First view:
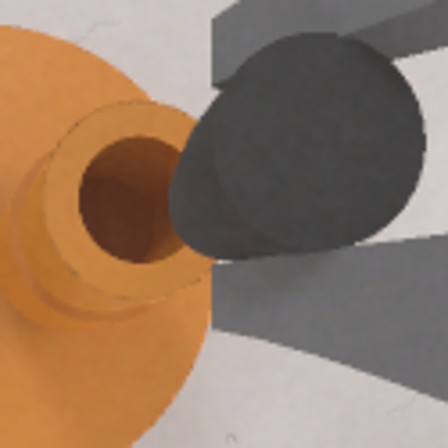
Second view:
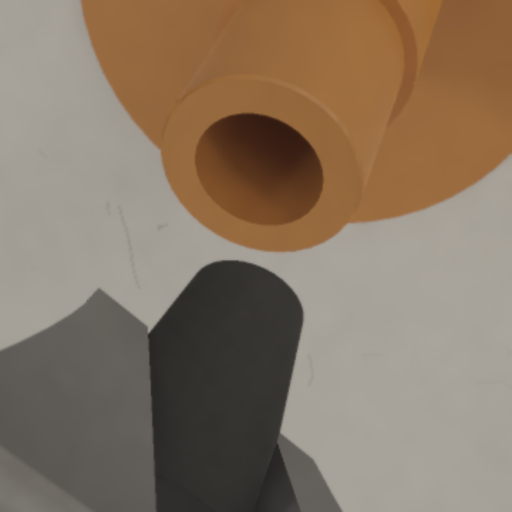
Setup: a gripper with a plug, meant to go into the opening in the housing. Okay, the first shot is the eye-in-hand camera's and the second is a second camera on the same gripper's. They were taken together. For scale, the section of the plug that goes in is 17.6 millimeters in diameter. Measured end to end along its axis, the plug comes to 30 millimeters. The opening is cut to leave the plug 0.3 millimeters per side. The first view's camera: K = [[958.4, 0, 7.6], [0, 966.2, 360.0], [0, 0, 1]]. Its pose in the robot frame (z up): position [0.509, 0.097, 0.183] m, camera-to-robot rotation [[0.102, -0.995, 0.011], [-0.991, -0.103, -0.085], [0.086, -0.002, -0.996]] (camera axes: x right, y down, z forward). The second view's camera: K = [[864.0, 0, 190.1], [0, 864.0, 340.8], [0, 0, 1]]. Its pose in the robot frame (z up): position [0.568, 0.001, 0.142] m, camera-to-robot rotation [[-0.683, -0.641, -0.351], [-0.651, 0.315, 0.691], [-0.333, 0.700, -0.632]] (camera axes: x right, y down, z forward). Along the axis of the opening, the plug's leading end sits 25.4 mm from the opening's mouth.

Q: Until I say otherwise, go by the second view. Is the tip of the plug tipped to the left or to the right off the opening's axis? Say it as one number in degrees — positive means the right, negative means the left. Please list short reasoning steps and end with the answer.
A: Tip at [246, 305]
20 mm back along its center line: [182, 440]
If it were straight, that would be at [188, 439]
The difference has a component of 4.6 px to the left
At about 9.92 px/mm, that's 4.6 / 9.92 = 0.5 mm
Its rear end leans asin(0.5 / 20) = 1° that way, so its tip points to the right
Final answer: +1
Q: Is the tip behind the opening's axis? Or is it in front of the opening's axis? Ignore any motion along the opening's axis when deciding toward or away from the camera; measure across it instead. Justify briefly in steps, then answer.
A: The second view: tip at [246, 305], opening at [257, 172]
The first view: tip at [225, 201], opening at [141, 200]
Let g be the gap along the axis, d the offset away from the second view's camera, and s the offset to the right in the second view
s ≈ 5.7 mm
In the second view it looks 14.0 mm out along the axis: 0.63 g + 0.78 d - 0.03 s = 14.0
In the first view it looks 7.7 mm out along the axis: 0.27 g - 0.93 d - 0.25 s = 7.7
Solving: g = 25.5 mm, d = -2.4 mm
Final answer: In front
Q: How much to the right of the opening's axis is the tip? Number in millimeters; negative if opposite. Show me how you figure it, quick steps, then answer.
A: Tip at [246, 305], opening at [257, 172]
Gap along the axis ≈ 25.4 mm
Pushed straight in, it lands at [301, 177]
Its miss has a component of 42.0 px to the right
Scale that way ≈ 7.42 px/mm
Offset = 42.0 / 7.42 = 5.7 mm
Final answer: +5.7
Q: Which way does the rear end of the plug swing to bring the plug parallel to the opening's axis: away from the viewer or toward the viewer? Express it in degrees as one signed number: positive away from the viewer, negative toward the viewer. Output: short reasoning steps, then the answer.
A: If it were straight, the plug would be seen about 47° from end-on
It's seen about 49° from end-on
Its rear end leans 49 - 47 = 2° away from the viewer, so its tip points toward the viewer
Final answer: -2
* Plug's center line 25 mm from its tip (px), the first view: [300, 153]
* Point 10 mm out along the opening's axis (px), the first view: [157, 187]
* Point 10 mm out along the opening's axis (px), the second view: [235, 217]
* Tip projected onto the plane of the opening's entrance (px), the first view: [170, 231]
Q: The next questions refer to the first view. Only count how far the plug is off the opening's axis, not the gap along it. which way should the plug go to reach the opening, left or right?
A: left
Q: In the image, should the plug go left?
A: Yes
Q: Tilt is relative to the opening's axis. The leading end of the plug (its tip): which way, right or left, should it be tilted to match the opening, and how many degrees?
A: Left, 2°
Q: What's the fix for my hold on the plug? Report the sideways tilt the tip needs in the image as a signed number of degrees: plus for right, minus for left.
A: -2°
